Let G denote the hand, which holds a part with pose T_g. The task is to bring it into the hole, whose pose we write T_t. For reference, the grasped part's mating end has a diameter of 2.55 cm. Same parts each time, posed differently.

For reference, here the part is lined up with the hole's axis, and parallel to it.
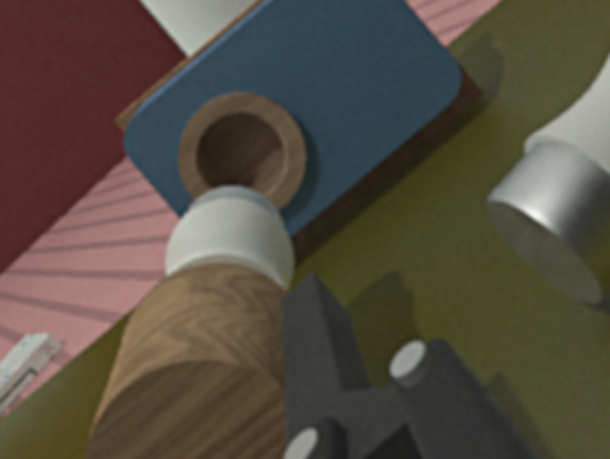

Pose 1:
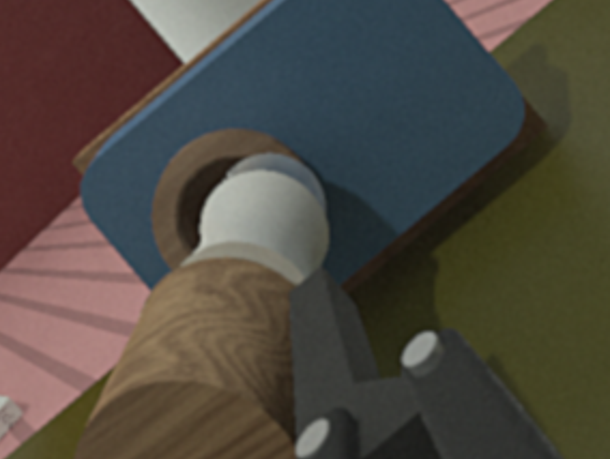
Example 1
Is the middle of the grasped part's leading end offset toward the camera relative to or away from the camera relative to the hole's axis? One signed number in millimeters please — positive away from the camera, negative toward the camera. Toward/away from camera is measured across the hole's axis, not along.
-4.9

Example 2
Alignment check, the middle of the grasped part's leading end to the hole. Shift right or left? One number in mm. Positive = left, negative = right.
+8.7

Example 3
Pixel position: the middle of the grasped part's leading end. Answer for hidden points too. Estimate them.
(272, 202)

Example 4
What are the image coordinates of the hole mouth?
(236, 216)
